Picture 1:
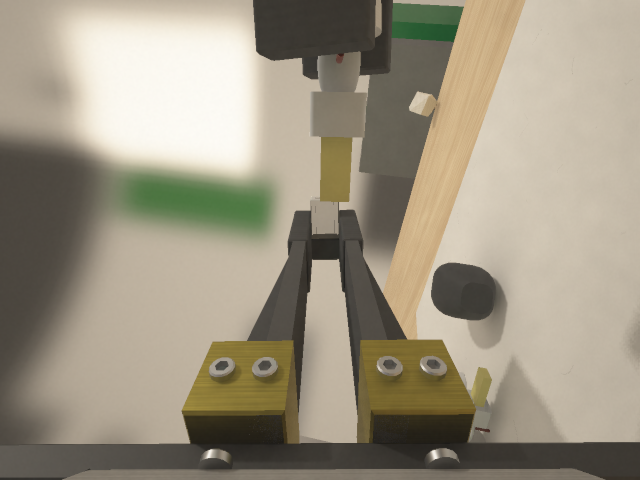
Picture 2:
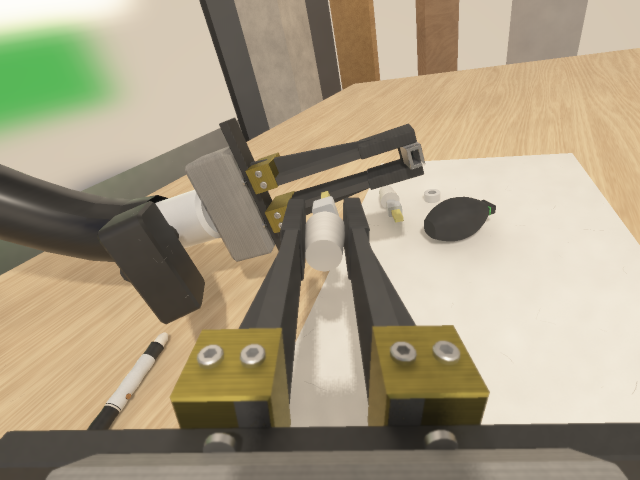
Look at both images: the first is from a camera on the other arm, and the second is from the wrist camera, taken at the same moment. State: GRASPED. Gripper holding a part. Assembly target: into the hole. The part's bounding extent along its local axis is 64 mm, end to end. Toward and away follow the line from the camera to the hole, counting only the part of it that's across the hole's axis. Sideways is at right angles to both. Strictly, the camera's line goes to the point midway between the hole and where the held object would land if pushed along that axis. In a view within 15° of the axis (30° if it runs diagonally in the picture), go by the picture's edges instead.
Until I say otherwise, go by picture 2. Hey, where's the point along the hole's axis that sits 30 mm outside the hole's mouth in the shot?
(432, 170)
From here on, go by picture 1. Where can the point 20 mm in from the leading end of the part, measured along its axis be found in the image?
(336, 125)
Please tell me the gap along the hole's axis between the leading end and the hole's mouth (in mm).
9.4
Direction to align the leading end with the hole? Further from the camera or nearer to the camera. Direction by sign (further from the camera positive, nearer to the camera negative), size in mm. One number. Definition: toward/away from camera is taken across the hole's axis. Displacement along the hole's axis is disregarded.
56.8
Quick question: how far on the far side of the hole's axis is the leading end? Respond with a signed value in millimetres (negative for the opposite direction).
-56.8
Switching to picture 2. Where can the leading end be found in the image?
(326, 197)
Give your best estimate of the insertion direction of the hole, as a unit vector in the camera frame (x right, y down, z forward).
[0.00, -0.42, 0.91]
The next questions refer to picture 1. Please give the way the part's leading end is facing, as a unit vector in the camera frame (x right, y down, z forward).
[-0.02, 0.95, 0.32]
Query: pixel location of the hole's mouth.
(324, 197)
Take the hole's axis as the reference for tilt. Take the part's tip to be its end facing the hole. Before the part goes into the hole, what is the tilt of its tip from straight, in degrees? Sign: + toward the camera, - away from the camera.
-3°
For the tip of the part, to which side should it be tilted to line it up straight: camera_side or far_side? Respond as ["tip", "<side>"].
["tip", "camera_side"]
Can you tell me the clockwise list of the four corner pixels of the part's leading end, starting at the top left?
(320, 198), (347, 198), (348, 202), (320, 201)
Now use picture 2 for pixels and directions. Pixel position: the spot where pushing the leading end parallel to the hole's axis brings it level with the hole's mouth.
(326, 192)
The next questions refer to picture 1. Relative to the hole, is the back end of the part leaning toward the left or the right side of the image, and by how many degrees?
Toward the right side, 2 degrees
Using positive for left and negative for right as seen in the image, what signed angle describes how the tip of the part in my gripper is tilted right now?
2°
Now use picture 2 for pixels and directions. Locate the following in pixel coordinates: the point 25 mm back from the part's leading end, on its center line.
(325, 215)
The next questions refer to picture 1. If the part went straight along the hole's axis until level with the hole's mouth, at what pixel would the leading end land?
(334, 232)
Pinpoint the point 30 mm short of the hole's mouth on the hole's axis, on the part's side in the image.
(323, 130)
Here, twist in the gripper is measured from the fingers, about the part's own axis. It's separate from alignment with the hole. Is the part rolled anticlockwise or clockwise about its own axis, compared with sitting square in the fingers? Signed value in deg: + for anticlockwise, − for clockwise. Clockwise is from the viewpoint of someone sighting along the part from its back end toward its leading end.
18
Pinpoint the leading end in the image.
(334, 200)
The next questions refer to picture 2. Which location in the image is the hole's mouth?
(416, 157)
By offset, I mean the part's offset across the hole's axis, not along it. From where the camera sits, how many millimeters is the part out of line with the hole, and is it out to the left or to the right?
56.4 mm, to the left
